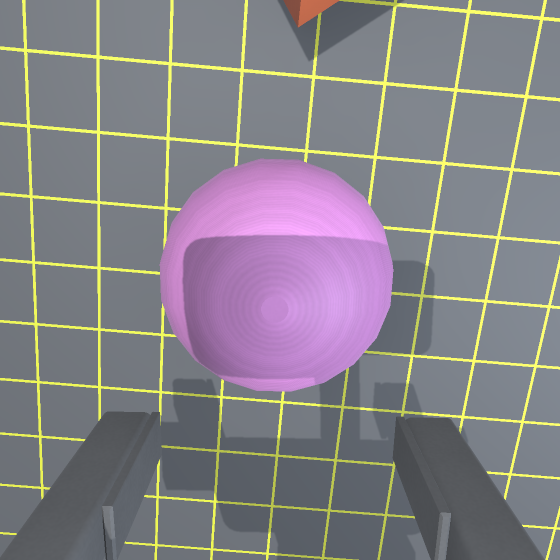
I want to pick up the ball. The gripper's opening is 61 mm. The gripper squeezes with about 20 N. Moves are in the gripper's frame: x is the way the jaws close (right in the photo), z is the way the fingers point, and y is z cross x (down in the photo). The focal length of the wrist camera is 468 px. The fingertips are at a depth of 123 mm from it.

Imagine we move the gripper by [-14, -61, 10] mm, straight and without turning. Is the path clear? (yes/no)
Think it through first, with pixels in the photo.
Path of the gripper's tip: [277, 434] to [225, 194]
Height above the table: 56 mm to 46 mm
After 27 mm, a finger hits the ball at [377, 317].
Answer: no
